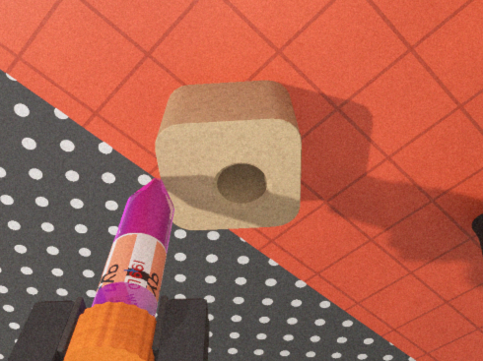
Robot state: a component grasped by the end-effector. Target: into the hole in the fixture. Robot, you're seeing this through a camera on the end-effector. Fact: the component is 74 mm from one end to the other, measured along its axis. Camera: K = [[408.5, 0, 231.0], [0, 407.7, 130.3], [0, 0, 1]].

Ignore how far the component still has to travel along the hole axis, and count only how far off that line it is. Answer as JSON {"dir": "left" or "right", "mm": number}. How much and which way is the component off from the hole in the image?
{"dir": "left", "mm": 34}

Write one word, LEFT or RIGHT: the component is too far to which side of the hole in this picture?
LEFT

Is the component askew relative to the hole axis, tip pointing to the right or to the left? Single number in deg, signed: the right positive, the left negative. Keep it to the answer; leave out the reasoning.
0
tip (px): x=157, y=182
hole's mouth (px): x=242, y=186
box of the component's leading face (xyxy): [151, 177, 162, 186]
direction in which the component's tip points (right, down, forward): [0.00, -0.51, 0.86]
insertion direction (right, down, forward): [0.00, -0.51, 0.86]
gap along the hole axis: 1 mm
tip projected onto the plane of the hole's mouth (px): x=157, y=180
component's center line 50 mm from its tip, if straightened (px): x=129, y=289
